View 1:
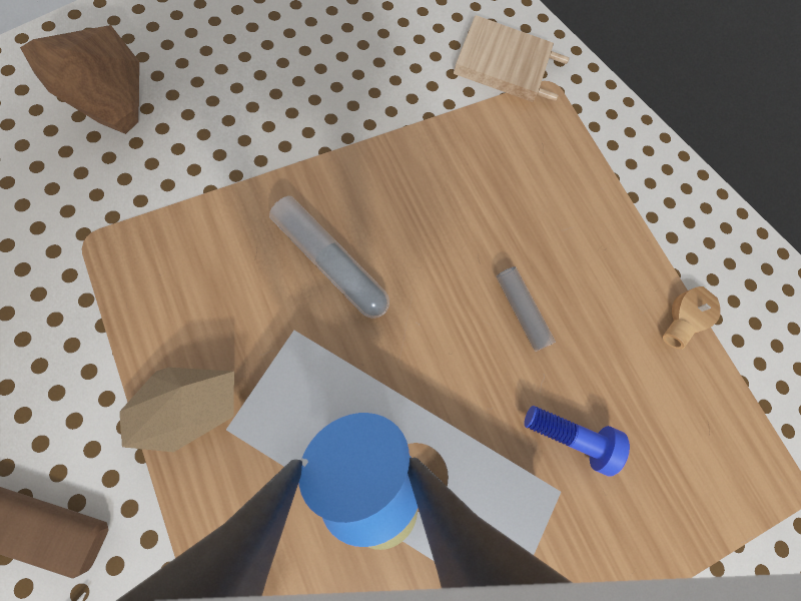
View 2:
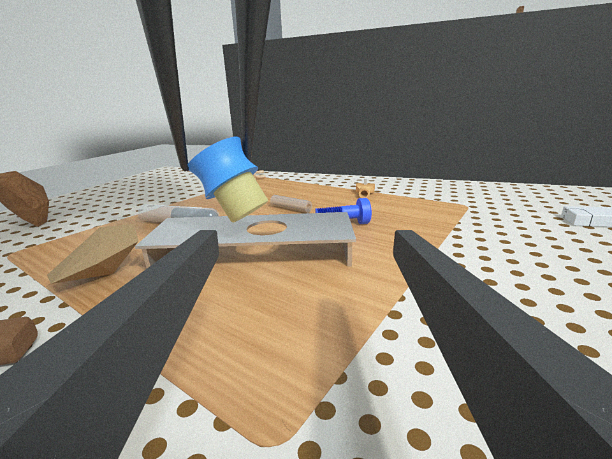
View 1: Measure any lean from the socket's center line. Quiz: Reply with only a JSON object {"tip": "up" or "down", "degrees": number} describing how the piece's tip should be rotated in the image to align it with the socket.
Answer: {"tip": "up", "degrees": 29}
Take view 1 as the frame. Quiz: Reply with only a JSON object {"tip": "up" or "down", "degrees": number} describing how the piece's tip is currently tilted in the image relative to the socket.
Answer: {"tip": "down", "degrees": 29}
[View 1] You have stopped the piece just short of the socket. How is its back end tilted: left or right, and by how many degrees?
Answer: Left, 17°
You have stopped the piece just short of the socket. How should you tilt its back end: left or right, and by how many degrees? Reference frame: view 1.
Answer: Right, 17°
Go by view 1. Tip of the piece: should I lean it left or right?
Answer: Left.
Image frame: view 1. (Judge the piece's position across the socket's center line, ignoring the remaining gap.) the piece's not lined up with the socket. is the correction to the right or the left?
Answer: to the right
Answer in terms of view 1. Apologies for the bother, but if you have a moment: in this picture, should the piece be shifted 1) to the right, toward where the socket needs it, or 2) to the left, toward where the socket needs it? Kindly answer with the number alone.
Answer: 1
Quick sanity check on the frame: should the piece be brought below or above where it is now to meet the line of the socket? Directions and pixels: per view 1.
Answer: Above
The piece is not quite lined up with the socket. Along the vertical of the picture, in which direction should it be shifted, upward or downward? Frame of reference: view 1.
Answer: Upward
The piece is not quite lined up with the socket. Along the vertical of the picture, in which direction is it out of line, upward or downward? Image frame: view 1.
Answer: Downward
